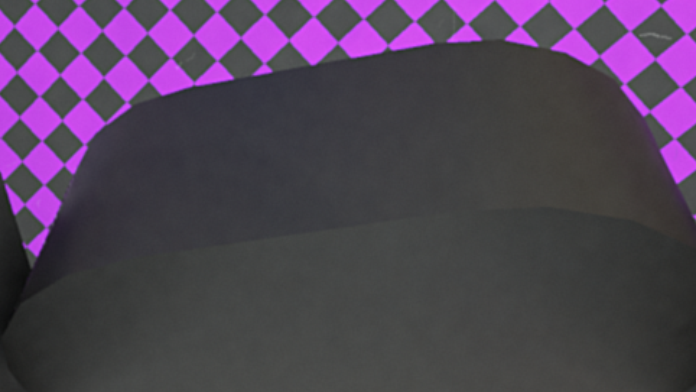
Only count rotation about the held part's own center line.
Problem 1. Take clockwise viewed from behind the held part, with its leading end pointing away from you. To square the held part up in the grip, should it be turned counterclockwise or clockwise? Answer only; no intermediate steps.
clockwise
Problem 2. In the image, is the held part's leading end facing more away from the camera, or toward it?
away
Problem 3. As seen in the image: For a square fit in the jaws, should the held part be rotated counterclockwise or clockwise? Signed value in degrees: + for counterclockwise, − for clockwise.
-13
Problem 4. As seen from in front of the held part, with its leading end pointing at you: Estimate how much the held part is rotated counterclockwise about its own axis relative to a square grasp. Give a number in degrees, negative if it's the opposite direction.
-13
